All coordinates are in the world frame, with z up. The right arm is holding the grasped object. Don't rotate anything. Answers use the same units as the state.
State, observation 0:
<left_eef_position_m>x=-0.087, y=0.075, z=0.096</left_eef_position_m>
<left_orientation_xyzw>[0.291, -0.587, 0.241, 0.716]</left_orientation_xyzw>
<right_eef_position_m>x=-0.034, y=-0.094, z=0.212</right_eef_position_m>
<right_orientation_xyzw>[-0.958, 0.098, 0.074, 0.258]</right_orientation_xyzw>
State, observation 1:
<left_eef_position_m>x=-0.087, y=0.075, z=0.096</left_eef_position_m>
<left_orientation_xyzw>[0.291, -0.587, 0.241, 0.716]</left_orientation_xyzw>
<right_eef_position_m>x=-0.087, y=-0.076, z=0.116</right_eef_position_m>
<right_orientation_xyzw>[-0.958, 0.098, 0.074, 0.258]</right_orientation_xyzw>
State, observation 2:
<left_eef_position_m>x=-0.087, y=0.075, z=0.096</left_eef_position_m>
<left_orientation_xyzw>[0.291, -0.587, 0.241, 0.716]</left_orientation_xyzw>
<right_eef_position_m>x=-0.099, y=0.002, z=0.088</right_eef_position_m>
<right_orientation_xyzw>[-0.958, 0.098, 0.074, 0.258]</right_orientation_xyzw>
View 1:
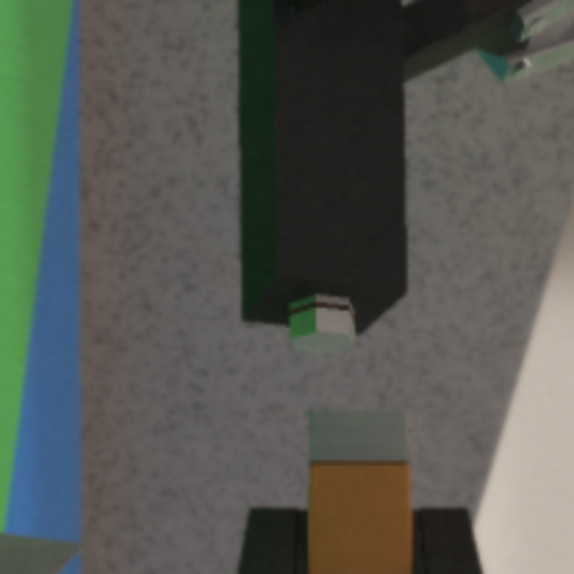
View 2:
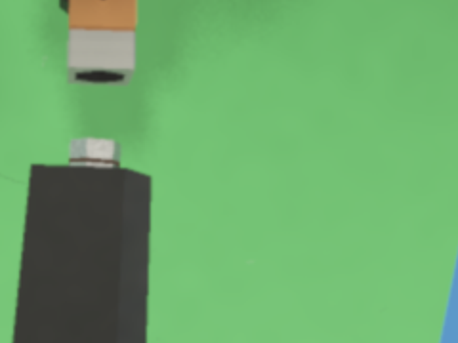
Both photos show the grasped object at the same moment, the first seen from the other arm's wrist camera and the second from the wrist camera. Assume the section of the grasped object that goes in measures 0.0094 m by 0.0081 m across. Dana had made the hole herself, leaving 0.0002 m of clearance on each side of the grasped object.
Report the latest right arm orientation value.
[-0.958, 0.098, 0.074, 0.258]

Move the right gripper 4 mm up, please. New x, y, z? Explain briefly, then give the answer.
Now at x=-0.099, y=0.002, z=0.088
Move by x=0.000, y=0.000, z=0.004
x: -0.099 + 0.000 = -0.099
y: 0.002 + 0.000 = 0.002
z: 0.088 + 0.004 = 0.092
Answer: x=-0.099, y=0.002, z=0.092
